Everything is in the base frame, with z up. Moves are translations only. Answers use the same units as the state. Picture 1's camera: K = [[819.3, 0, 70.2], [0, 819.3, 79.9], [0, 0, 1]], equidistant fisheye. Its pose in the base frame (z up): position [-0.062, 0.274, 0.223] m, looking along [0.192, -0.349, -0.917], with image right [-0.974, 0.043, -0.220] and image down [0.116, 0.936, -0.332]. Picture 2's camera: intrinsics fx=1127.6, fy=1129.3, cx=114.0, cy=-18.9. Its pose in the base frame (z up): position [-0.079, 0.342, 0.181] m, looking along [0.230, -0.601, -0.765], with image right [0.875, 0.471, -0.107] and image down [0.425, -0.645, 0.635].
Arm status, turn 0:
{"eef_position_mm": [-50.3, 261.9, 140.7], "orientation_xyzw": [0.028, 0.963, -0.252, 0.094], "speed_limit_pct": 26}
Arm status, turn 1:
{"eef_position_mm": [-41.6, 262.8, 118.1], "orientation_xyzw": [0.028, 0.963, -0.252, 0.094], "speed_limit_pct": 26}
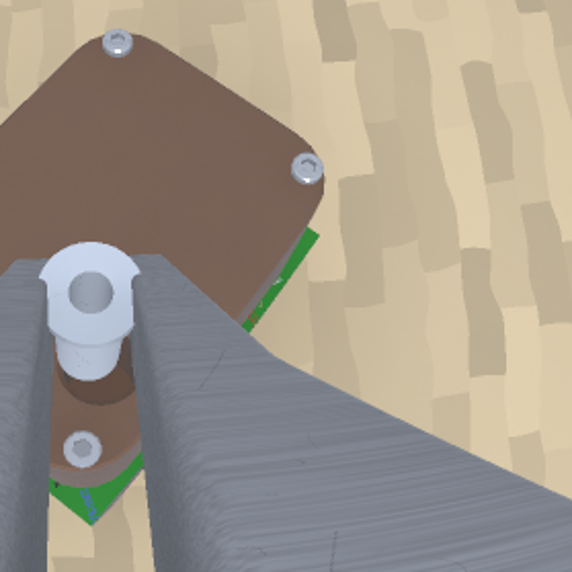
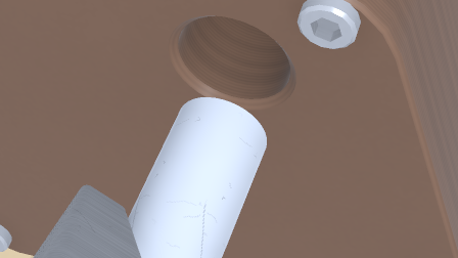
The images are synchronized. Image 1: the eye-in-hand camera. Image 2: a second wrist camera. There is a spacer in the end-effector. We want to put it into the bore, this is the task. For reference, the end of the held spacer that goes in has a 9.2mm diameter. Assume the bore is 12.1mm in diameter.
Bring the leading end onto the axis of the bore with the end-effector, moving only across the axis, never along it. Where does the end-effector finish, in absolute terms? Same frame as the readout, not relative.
[-43.4, 263.0, 117.8]
